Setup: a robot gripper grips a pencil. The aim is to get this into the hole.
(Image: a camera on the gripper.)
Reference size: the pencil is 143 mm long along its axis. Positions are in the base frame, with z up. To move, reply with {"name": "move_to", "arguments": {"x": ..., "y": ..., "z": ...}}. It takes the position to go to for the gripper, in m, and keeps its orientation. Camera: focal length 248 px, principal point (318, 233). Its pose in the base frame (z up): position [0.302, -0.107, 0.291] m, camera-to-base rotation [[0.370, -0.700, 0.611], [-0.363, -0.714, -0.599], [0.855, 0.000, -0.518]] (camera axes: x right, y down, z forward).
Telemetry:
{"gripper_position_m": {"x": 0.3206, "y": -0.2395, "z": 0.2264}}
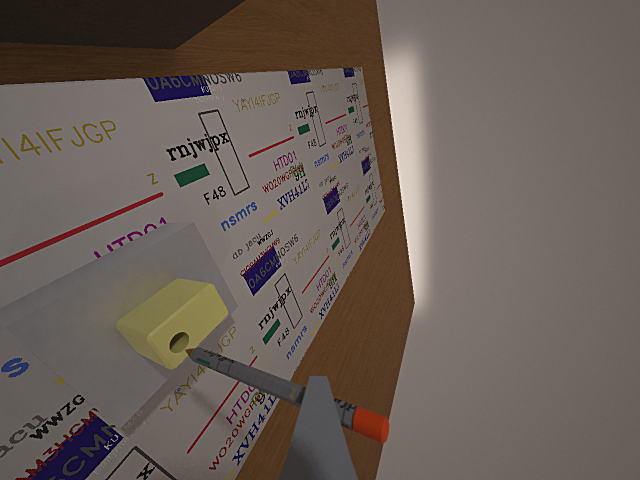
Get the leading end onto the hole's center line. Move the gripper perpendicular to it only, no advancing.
{"name": "move_to", "arguments": {"x": 0.3239, "y": -0.2430, "z": 0.2264}}
